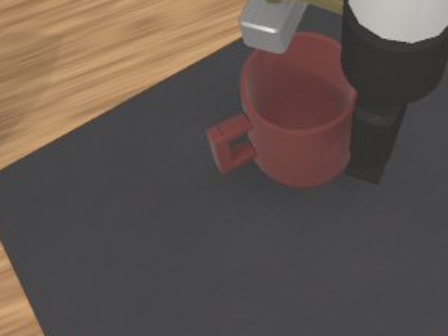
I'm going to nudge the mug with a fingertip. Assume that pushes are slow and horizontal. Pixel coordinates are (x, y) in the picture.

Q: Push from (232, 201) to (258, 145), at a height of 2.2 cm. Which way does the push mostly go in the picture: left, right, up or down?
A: up

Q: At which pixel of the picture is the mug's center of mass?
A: (294, 119)

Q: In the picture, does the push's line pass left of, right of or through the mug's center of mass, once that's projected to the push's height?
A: Left of it

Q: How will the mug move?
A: It slides, and turns clockwise by about 25° (seen from above).
